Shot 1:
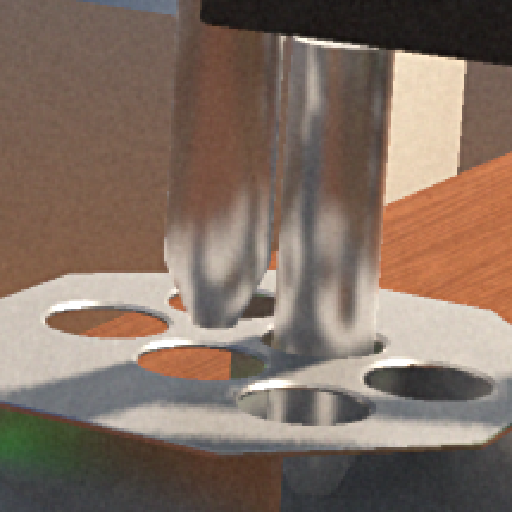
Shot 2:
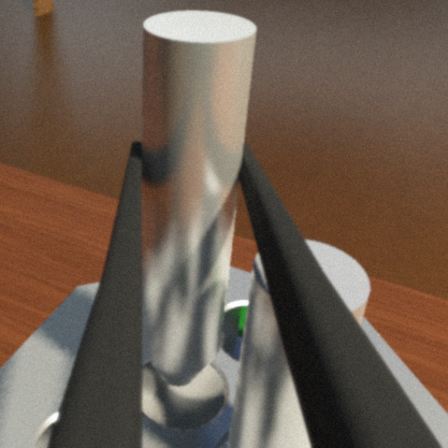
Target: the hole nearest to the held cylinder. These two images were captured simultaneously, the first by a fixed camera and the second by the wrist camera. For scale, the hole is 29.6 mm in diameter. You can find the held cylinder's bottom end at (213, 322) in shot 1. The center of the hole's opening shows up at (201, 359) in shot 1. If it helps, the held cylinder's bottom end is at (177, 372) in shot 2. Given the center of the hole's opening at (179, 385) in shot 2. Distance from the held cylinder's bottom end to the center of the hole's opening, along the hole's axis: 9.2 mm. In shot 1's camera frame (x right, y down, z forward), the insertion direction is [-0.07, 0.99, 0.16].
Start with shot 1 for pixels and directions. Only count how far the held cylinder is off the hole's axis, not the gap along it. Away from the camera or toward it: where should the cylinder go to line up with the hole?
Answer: Away from it
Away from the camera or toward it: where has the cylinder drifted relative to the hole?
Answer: Toward it
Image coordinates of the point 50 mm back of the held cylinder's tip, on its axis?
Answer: (225, 107)
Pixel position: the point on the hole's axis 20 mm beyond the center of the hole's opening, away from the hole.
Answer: (206, 274)
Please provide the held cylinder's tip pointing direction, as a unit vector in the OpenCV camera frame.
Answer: [-0.06, 0.99, 0.16]
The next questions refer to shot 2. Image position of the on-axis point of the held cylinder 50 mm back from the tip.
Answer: (185, 243)
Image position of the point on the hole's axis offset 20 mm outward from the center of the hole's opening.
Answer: (182, 341)
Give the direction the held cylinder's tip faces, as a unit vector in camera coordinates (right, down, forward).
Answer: [-0.01, 0.87, 0.48]
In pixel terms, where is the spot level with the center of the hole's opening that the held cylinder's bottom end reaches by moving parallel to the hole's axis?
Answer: (176, 391)
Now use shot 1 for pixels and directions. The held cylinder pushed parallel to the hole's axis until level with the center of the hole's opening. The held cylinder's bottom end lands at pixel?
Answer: (211, 361)
